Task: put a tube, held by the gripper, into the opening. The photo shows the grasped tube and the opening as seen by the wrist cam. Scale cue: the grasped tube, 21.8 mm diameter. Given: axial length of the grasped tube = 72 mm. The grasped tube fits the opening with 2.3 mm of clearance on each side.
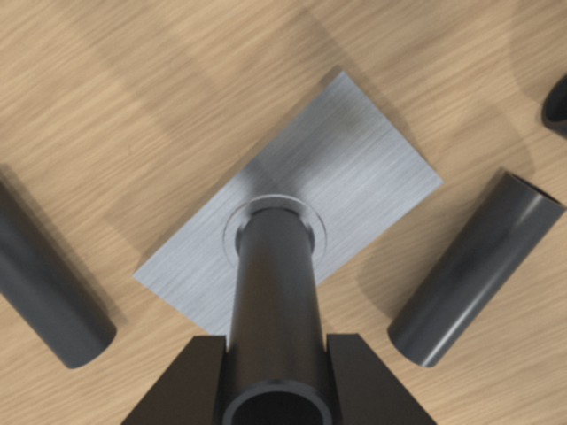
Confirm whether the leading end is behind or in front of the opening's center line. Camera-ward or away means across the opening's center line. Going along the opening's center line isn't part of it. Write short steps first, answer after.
Leading end at [275, 239], opening at [274, 243]
Gap along the axis ≈ 1.1 mm
Pushed straight in, it lands at [275, 238]
Its miss has a component of 4.9 px toward the viewer
Scale that way ≈ 2.69 px/mm
Offset = 4.9 / 2.69 = 1.8 mm
Final answer: in front

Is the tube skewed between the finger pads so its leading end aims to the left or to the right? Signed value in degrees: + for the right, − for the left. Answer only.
0

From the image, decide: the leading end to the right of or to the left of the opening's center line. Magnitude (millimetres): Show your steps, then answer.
Leading end at [275, 239], opening at [274, 243]
Gap along the axis ≈ 1.1 mm
Pushed straight in, it lands at [275, 238]
Its miss has a component of 0.2 px to the right
Scale that way ≈ 3.07 px/mm
Offset = 0.2 / 3.07 = 0.1 mm
Final answer: right, 0.1 mm
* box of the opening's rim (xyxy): [234, 206, 314, 276]
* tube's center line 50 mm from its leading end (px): [276, 345]
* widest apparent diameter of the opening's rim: 80 px
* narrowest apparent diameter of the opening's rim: 70 px
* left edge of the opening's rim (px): [234, 243]
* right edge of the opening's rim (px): [315, 242]
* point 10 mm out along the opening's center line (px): [275, 258]
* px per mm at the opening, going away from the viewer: 2.7
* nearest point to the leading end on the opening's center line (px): [274, 244]
